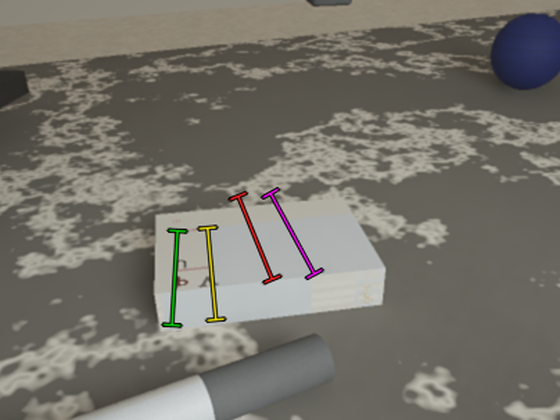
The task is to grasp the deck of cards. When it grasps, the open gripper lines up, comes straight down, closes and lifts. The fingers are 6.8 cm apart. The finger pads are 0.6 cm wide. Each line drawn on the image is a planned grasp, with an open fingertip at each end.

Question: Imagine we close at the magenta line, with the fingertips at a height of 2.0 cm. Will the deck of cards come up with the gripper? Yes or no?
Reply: No
